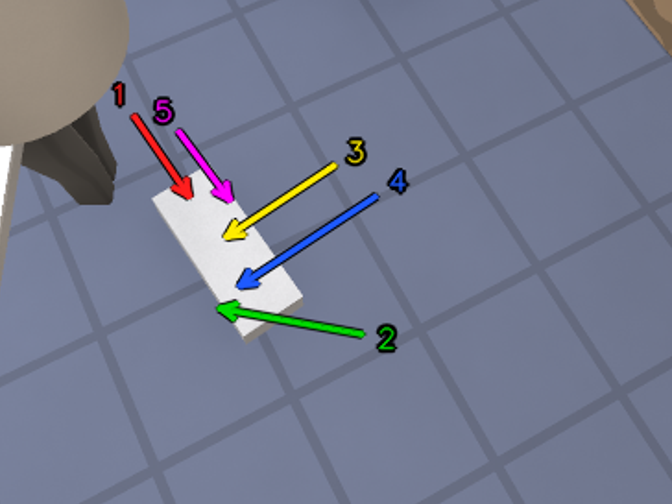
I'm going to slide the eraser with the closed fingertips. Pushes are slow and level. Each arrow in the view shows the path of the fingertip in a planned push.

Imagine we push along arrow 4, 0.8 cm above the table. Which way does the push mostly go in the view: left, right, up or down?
left

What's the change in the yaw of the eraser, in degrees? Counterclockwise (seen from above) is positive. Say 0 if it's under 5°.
-36
